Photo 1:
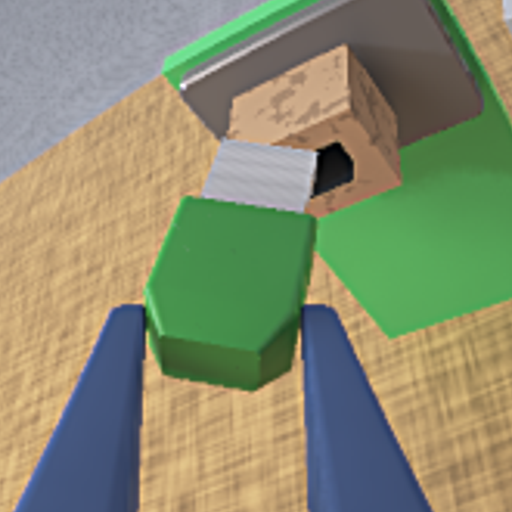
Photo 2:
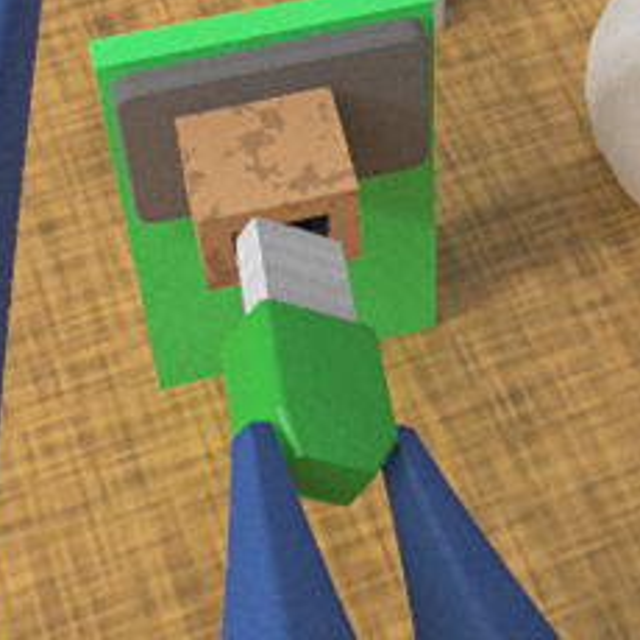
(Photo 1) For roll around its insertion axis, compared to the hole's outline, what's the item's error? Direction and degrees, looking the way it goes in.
Clockwise 36°

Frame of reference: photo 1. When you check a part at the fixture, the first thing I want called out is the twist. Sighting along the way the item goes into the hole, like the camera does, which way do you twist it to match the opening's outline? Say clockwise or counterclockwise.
counterclockwise

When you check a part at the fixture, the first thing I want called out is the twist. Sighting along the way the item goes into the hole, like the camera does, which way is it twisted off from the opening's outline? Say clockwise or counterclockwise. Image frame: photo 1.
clockwise

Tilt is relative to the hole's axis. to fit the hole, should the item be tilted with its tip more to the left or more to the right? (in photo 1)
left

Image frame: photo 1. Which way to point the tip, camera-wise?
Toward the camera.

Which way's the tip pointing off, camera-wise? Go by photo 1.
Away from the camera.

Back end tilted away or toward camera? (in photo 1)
toward

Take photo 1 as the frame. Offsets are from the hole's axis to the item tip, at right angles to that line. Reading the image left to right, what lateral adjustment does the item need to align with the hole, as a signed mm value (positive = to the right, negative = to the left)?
+7.8 mm

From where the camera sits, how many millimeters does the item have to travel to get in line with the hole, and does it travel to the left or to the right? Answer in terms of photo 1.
7.8 mm, to the right

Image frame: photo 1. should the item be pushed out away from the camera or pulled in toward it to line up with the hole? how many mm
pushed out away from the camera, 9.4 mm

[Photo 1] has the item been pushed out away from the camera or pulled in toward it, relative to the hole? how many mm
pulled in toward the camera, 9.4 mm
